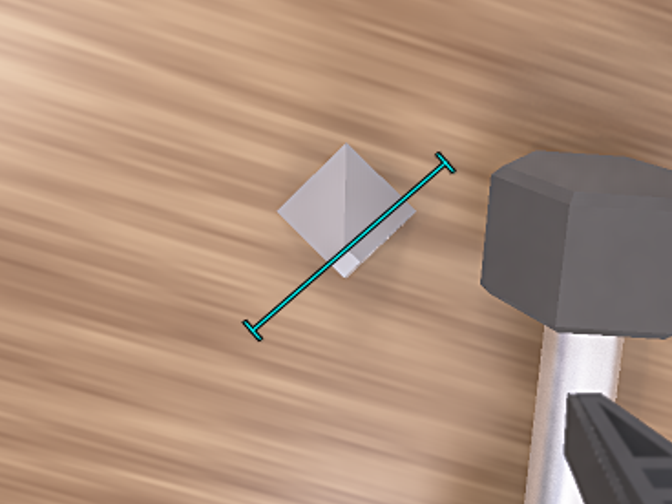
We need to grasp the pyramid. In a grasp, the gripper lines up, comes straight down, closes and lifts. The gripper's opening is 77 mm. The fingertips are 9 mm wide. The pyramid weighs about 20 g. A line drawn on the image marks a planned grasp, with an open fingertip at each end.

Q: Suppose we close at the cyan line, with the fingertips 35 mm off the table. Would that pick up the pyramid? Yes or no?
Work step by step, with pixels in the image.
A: Open fingertips: (252, 330) and (445, 162)
Way in: clear.
The fingers overlap it by 15 mm from their tips.
Width at the pads: 14 mm
Once gripped, the pads press on it about 15° from head-on.
Weight: about 20 g
Center of mass: (345, 224), 2 mm horizontally from the middle of where it's gripped
The pads can hold that.
Answer: Yes
